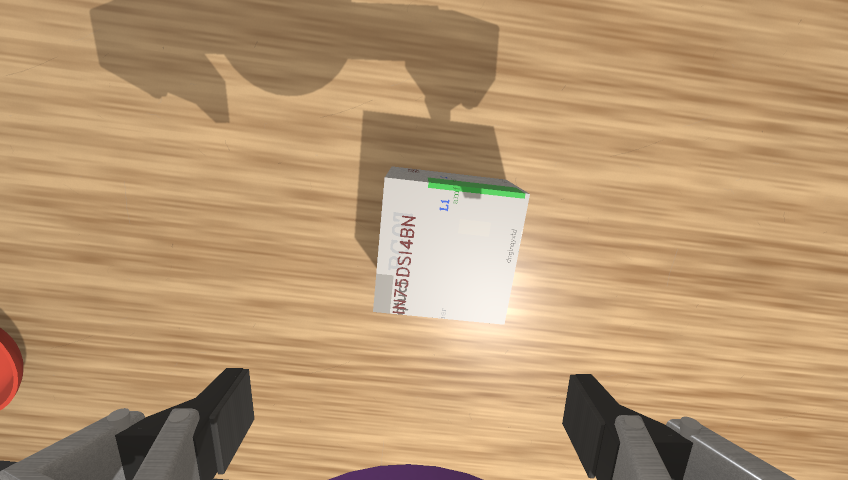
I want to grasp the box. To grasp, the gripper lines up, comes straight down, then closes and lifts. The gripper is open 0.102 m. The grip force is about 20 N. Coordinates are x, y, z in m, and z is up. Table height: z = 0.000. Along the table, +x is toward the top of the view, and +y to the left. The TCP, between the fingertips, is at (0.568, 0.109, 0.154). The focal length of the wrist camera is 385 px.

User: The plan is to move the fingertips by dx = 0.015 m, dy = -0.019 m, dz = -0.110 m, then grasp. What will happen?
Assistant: It's held firmly, and lifts cleanly.

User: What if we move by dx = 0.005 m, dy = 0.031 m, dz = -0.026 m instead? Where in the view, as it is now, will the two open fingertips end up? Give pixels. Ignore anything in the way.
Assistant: (198, 339) and (464, 344)

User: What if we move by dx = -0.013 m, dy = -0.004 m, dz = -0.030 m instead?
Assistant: (297, 370) and (545, 375)
